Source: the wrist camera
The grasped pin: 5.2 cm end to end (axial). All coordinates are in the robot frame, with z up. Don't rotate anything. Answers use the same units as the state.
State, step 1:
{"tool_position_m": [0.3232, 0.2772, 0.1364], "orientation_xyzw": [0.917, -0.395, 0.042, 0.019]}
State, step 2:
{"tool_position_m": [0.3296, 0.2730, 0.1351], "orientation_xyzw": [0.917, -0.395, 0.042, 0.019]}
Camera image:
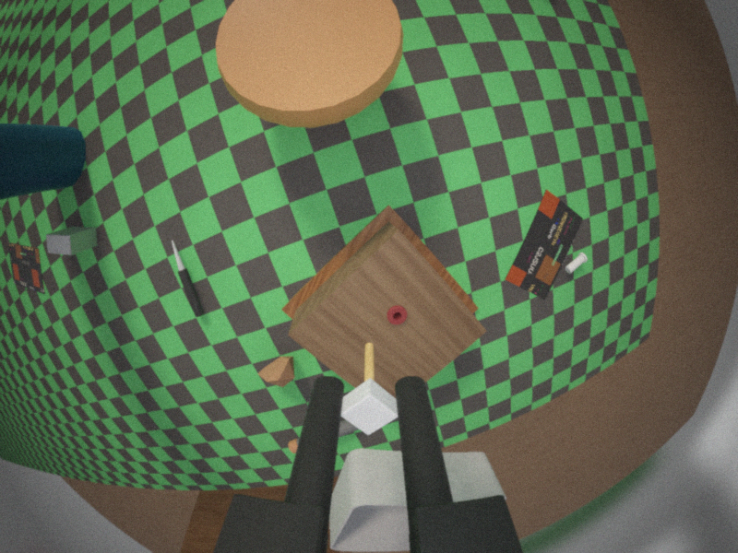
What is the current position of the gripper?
[0.3296, 0.2730, 0.1351]

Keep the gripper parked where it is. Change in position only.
[0.0000, 0.0000, 0.0000]

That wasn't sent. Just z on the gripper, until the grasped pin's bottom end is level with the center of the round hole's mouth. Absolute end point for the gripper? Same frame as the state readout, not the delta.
[0.3296, 0.2730, 0.1024]
